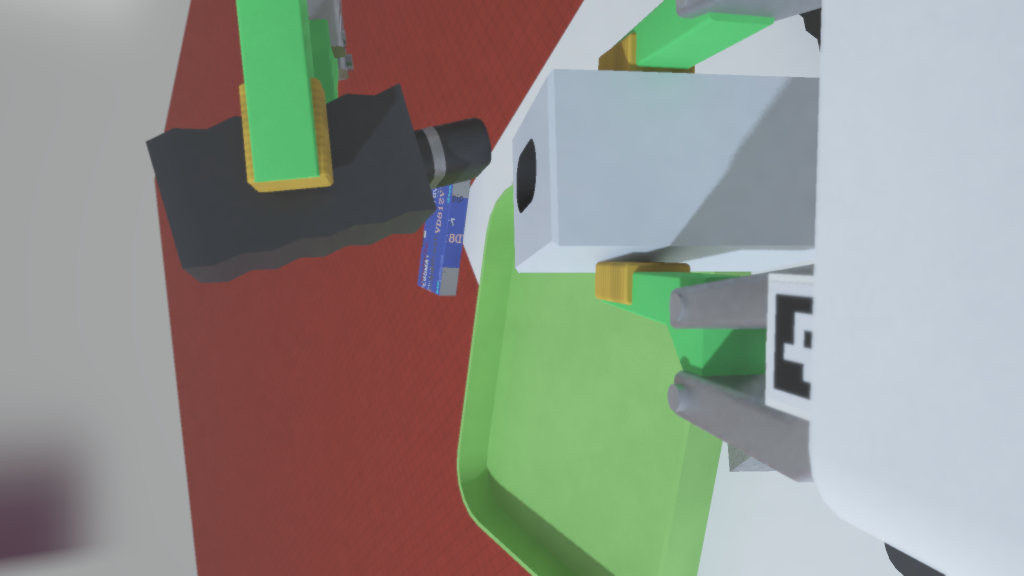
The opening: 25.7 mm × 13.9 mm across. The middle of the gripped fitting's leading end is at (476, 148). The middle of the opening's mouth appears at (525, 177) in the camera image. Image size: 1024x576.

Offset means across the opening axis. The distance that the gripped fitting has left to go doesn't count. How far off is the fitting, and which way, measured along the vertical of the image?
6.2 mm toward the top
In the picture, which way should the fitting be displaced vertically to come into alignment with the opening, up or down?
Down
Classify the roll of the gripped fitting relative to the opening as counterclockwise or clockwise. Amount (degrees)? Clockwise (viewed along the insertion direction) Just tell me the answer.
1.0° clockwise
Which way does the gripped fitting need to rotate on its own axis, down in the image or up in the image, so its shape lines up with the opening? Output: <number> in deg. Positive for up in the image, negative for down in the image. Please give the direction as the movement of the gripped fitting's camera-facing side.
+1.0
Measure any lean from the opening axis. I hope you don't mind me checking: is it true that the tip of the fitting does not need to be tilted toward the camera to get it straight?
No
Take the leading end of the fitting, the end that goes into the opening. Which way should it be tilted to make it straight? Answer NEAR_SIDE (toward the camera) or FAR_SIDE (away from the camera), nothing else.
NEAR_SIDE
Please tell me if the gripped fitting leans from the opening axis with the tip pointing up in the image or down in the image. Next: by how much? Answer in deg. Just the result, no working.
13.4° up
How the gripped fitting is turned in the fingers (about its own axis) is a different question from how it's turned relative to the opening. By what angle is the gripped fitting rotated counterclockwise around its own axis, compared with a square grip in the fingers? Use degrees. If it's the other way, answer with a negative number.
-2.7
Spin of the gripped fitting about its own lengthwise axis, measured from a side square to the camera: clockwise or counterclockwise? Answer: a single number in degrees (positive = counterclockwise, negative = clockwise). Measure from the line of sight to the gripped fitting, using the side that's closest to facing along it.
+12.1
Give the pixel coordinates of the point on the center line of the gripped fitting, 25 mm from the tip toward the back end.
(368, 173)
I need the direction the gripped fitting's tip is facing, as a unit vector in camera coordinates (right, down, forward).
[0.92, -0.27, 0.28]
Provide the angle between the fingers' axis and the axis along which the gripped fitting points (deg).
100.5
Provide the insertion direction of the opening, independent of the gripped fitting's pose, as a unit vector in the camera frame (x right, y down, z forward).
[0.99, -0.01, 0.14]
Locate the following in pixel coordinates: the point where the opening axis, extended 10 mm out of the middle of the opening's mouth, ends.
(481, 176)
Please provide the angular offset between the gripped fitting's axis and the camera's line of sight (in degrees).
73.0
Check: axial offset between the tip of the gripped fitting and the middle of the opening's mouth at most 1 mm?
no
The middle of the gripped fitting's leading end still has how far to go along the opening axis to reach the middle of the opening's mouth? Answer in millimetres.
11.0 mm
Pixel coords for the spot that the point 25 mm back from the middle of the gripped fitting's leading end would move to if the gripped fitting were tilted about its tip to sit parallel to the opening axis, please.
(363, 146)
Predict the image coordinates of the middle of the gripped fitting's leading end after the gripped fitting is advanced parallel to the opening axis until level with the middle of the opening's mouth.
(525, 149)
